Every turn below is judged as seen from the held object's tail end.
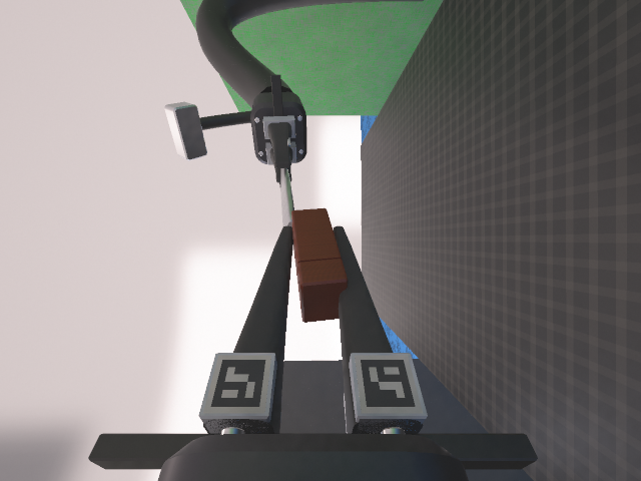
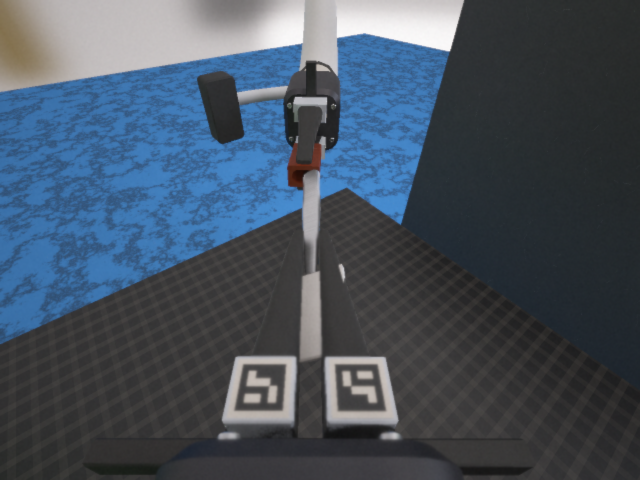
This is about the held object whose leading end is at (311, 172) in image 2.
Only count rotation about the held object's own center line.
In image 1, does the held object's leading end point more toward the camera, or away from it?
toward
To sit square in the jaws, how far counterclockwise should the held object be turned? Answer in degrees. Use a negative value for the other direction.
-24
